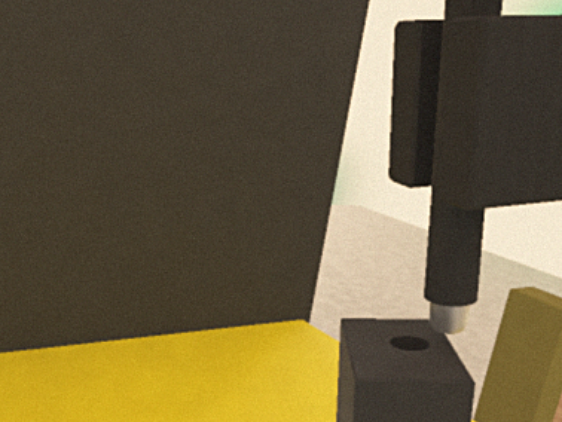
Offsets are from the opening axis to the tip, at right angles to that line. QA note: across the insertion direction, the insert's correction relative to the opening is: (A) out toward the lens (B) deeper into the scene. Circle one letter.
A
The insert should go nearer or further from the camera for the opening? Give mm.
Nearer, 3.1 mm.
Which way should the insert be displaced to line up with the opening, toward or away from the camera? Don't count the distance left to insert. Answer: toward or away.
toward
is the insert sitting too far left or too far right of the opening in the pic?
too far right
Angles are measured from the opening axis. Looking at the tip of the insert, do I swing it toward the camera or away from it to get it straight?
Toward
